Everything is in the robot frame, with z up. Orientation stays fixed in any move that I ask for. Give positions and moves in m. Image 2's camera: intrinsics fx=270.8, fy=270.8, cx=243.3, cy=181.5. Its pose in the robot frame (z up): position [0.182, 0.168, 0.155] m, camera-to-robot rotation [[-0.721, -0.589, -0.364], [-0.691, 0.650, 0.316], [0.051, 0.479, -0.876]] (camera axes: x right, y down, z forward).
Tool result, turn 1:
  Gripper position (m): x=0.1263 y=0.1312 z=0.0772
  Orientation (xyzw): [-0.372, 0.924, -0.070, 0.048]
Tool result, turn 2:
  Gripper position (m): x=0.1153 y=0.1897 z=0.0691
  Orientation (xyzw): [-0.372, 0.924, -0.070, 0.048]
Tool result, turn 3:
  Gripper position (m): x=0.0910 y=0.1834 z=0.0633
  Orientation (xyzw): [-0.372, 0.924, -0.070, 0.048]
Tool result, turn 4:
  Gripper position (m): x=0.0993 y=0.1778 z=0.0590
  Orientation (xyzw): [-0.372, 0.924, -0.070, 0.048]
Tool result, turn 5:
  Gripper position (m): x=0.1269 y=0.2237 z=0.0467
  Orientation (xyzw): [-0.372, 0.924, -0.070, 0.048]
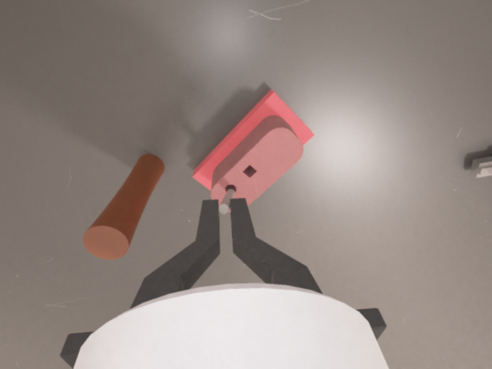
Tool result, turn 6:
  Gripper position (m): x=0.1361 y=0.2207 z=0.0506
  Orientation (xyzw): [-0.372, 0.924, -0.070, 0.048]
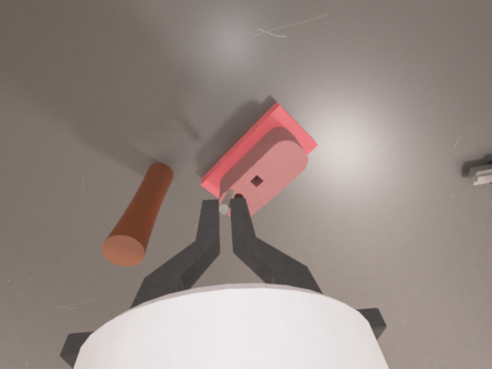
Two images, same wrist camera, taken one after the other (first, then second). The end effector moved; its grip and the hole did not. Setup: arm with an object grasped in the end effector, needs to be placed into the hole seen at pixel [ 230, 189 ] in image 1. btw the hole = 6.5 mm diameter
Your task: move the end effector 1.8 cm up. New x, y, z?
x=0.1361 y=0.2207 z=0.0686
